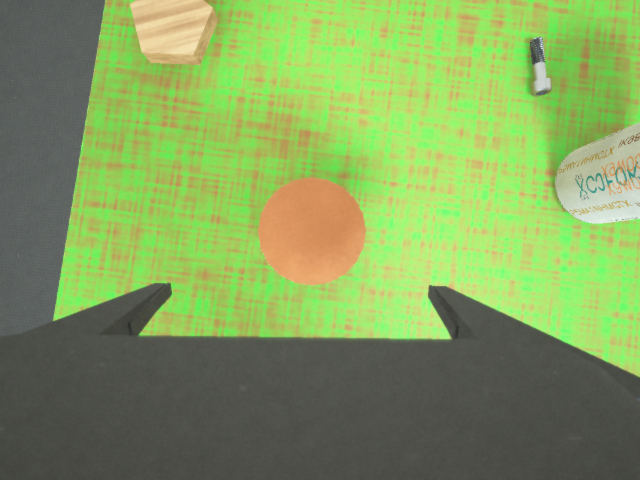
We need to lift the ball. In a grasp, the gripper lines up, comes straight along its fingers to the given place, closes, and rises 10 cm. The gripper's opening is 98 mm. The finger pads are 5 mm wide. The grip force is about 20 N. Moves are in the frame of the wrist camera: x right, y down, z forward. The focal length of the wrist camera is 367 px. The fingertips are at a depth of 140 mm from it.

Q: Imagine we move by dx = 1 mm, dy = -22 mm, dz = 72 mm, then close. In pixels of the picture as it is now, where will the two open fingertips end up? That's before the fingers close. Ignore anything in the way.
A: (224, 234) and (393, 236)

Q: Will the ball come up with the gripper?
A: Yes
